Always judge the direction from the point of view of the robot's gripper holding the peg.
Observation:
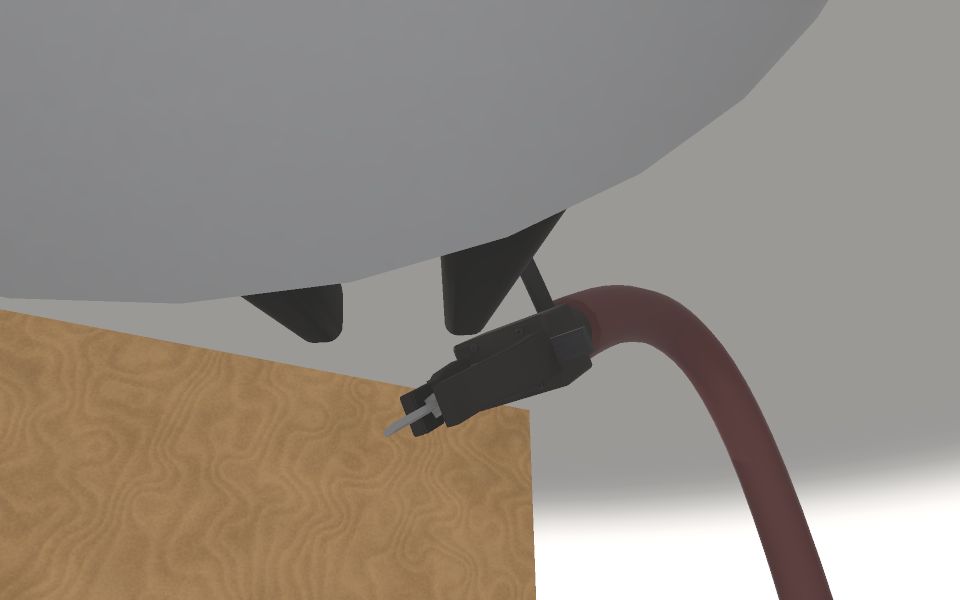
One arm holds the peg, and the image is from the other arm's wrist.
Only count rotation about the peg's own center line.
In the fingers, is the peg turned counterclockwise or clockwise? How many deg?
Clockwise, 17.9°
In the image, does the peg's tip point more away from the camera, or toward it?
Toward
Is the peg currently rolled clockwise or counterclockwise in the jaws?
Clockwise
